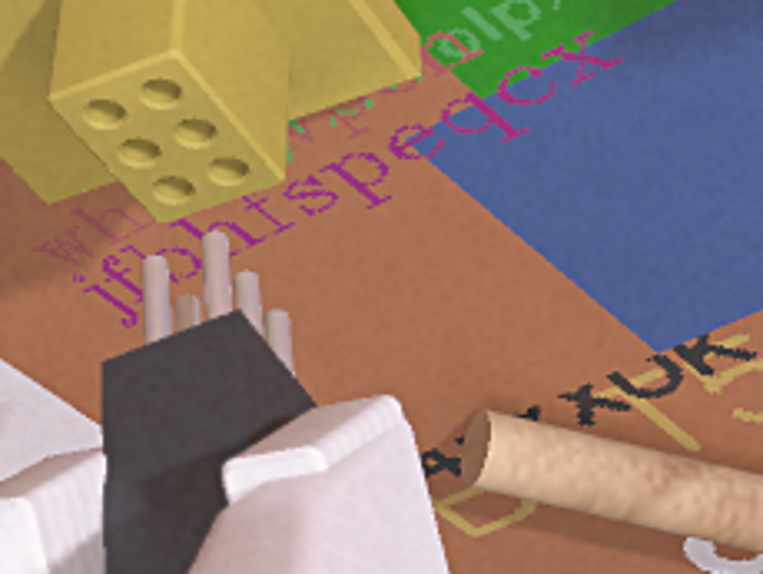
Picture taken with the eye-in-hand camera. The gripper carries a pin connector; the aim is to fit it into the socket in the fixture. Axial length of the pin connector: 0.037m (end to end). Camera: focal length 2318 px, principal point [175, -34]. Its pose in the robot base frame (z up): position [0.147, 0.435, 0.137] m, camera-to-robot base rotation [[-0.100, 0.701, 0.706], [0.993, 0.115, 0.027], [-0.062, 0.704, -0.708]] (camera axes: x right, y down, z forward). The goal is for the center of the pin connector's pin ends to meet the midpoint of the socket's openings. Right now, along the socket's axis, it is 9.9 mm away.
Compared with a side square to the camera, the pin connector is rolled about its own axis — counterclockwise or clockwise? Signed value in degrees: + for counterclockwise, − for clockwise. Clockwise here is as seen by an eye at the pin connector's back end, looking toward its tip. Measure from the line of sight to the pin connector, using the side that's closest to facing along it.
25
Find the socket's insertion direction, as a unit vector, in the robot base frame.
[0.00, 0.00, -1.00]
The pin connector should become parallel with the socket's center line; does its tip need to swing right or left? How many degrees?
right, 5°
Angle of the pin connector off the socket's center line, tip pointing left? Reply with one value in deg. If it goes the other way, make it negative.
5
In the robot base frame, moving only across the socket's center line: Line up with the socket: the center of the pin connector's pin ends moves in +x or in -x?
-x
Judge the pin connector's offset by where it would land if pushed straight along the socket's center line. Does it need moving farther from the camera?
No.
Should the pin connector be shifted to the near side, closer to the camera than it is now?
Yes
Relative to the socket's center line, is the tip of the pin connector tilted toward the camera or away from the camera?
away
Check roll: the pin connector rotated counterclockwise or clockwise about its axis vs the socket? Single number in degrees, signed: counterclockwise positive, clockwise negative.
-3
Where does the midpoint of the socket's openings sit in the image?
[167, 143]
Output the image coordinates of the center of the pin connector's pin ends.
[216, 291]
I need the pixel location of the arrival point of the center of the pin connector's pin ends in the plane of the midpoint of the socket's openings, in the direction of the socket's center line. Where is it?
[222, 191]
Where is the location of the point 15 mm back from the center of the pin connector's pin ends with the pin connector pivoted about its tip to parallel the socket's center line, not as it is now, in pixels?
[205, 460]
